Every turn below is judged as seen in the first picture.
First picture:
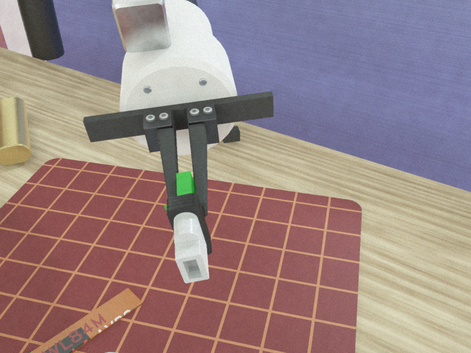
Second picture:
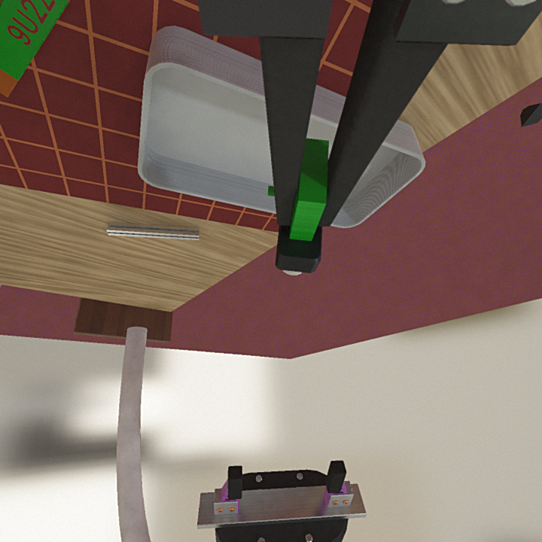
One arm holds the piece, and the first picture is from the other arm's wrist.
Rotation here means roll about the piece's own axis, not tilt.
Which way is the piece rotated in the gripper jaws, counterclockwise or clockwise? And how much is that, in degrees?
counterclockwise, 5°
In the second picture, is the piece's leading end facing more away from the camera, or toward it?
away
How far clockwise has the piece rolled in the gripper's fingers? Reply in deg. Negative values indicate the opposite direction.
-5
